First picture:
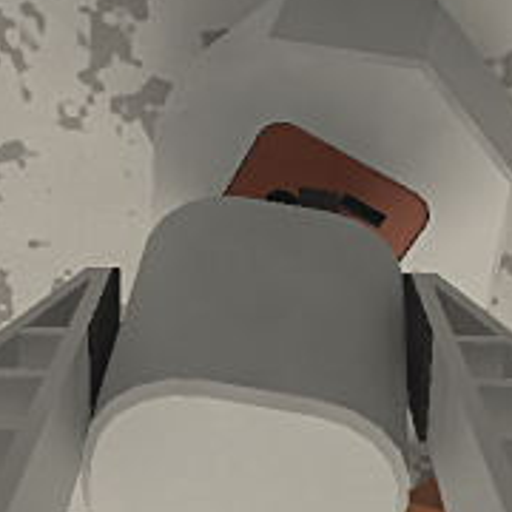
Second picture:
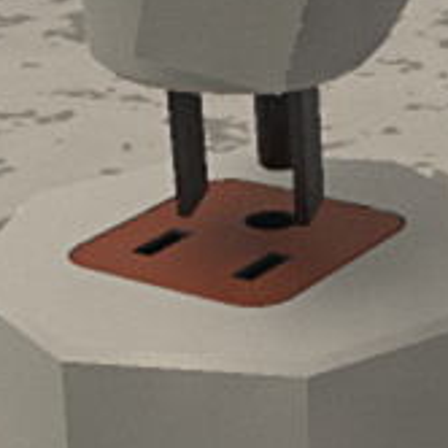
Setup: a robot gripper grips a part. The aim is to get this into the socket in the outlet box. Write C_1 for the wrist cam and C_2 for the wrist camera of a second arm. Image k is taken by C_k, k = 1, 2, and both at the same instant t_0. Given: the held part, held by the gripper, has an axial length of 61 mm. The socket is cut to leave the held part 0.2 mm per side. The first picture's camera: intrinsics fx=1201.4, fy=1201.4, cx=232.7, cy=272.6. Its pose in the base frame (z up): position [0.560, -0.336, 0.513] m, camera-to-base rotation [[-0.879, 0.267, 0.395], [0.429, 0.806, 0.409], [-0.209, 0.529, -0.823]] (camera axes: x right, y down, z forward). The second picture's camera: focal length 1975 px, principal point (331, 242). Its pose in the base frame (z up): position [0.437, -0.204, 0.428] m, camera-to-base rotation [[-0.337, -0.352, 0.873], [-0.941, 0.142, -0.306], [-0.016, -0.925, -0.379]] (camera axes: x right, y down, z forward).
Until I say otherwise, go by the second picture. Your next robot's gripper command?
Swing the part's back end 6° to the far side, pivoting on its tip. Roll it 19° clockwise, as seen from its back end. Move the part 2.8 mm left and 4.5 mm to the near side. Then push it straight in.
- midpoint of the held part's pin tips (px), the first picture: (279, 221)
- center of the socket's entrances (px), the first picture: (314, 224)
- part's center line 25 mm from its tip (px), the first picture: (266, 315)
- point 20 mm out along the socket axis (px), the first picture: (292, 293)
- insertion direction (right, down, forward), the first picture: [0.21, -0.53, 0.82]
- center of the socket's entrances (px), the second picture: (240, 237)
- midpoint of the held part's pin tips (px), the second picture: (265, 188)
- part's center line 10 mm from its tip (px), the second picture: (259, 102)
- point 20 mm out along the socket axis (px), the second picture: (233, 55)
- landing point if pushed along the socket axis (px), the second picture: (266, 221)
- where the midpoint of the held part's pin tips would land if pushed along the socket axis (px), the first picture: (283, 209)
